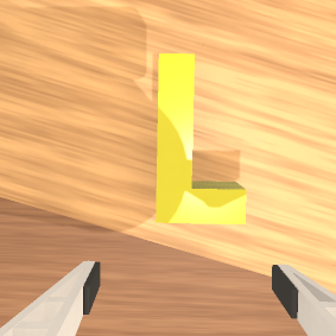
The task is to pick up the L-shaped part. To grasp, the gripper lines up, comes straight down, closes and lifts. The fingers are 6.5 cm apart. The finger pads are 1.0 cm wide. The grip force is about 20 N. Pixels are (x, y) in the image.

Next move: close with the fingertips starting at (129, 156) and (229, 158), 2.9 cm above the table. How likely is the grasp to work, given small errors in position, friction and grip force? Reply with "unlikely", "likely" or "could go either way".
could go either way
